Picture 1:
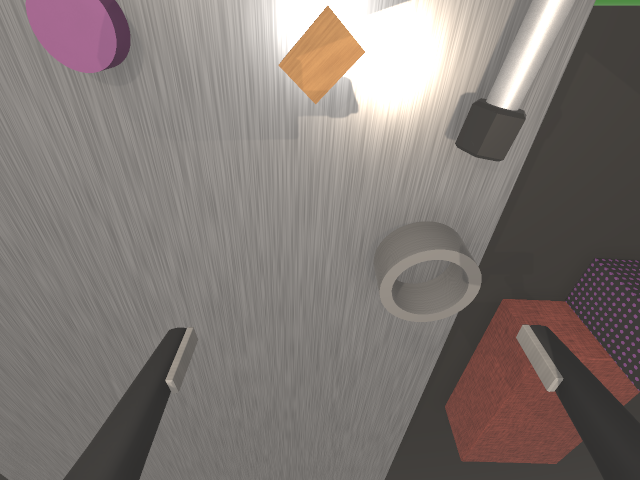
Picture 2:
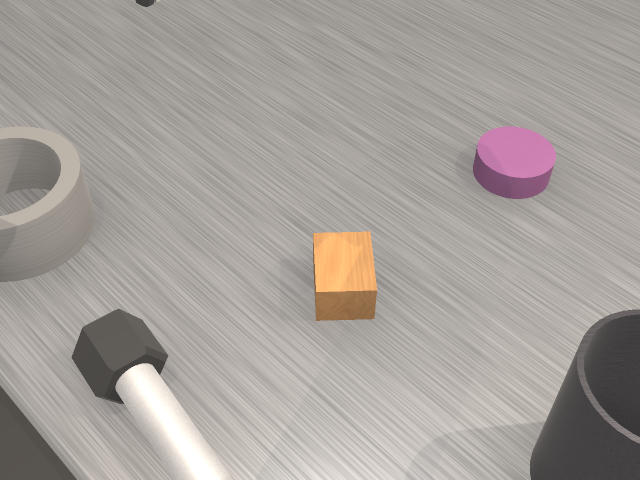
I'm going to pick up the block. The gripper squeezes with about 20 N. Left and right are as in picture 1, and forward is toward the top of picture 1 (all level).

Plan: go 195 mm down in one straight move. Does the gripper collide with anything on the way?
No.
